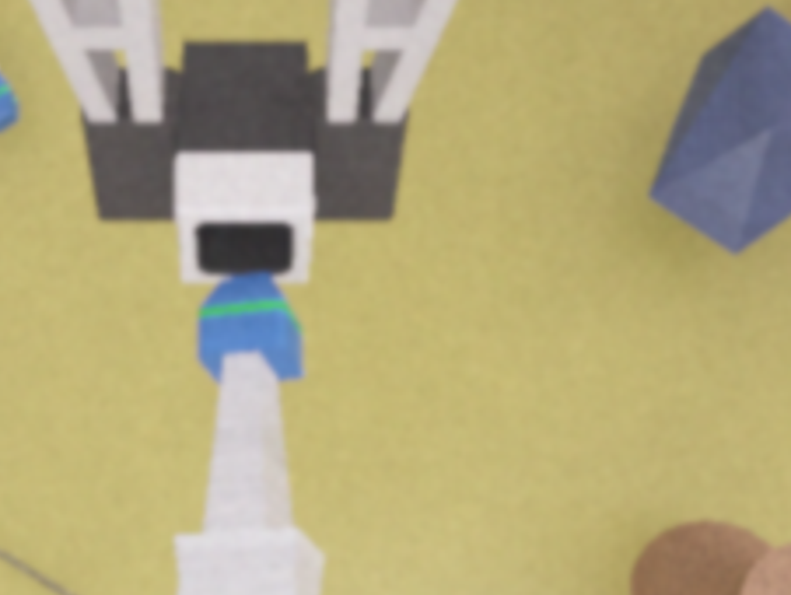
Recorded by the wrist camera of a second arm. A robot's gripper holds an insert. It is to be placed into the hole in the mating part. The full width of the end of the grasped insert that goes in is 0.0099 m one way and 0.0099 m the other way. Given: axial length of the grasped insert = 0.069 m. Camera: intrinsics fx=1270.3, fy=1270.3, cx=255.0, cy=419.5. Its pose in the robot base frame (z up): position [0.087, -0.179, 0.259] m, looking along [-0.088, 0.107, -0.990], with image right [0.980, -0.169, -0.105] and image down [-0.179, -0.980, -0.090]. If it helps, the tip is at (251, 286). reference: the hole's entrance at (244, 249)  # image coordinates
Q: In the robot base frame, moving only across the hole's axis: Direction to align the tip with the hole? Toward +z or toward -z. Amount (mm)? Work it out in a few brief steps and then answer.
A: Move to the right ≈ -0.7 mm, along [0.98, -0.17, -0.11]
Move away from the viewer ≈ -1.3 mm, along [-0.16, -0.33, -0.93]
z: -0.7 × -0.11 + -1.3 × -0.93 = 1.3 mm
=> +z, 1.3 mm
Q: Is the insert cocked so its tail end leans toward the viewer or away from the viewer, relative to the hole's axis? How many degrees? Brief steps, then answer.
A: Tip at (251, 286)
30 mm back along its center line: (251, 554)
If it were straight, that would be at (250, 544)
The difference has a component of 12.9 px away from the viewer
At about 3.45 px/mm, that's 12.9 / 3.45 = 3.7 mm
Its tail end leans asin(3.7 / 30) = 7° that way, so its tip points toward the viewer
=> away, 7 degrees
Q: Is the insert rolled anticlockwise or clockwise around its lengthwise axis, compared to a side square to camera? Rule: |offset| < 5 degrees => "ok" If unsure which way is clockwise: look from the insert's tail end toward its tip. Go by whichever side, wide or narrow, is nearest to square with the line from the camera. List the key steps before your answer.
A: Across its tip, its midline runs from (225, 289) to (277, 284)
Square to the camera, that would run from (224, 287) to (277, 286)
So it's rolled about 15° anticlockwise
=> anticlockwise
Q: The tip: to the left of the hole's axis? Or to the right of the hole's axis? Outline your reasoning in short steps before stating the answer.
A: Tip at (251, 286), hole at (244, 249)
Gap along the axis ≈ 4.1 mm
Pushed straight in, it lands at (251, 255)
Its miss has a component of 6.4 px to the right
Scale that way ≈ 9.03 px/mm
Offset = 6.4 / 9.03 = 0.7 mm
=> right
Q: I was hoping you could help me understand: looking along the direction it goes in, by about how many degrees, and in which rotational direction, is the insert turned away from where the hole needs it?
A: 15° counterclockwise
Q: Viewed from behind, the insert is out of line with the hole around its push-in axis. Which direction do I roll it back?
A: Clockwise
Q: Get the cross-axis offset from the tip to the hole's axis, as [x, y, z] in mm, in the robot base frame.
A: [-0.5, 0.6, 1.3]
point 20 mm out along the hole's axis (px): (244, 411)
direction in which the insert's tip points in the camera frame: [0.00, -0.95, 0.32]
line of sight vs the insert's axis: 65 degrees
